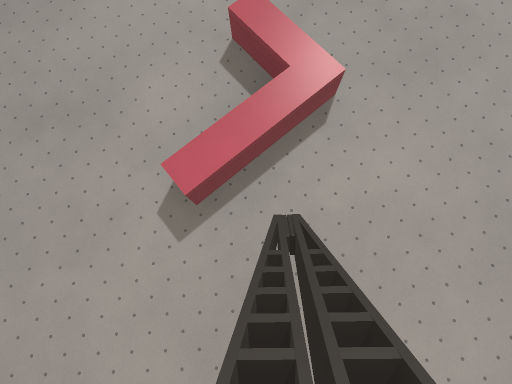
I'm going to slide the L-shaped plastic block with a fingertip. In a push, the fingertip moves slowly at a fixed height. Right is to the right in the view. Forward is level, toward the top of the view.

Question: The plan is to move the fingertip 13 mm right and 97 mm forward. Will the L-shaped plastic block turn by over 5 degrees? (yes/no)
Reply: yes

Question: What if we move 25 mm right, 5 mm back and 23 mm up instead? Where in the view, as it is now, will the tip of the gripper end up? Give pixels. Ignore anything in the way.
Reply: [365, 228]

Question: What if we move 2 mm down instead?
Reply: [286, 224]
